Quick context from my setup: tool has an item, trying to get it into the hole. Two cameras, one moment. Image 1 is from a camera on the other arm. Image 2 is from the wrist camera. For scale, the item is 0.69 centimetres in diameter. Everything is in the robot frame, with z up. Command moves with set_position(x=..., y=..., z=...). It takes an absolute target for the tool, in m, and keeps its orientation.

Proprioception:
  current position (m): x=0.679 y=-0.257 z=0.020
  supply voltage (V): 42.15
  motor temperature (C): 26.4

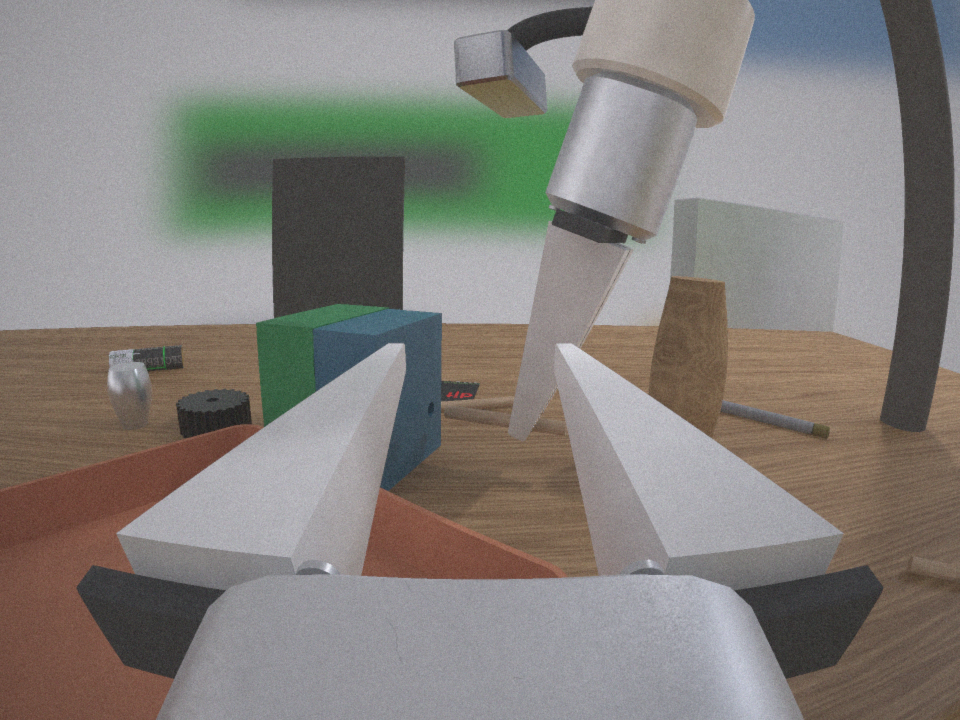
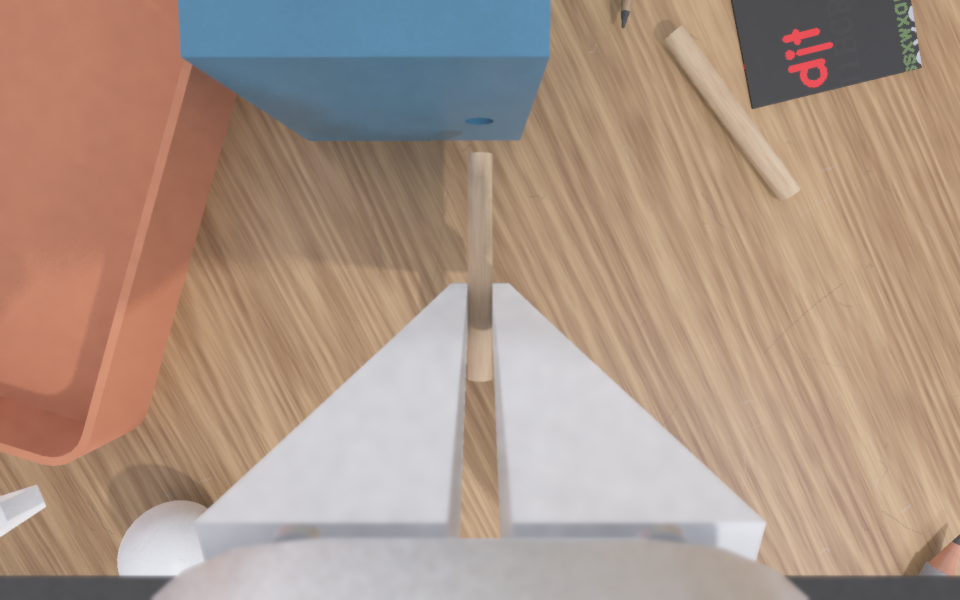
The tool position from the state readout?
x=0.679 y=-0.257 z=0.020
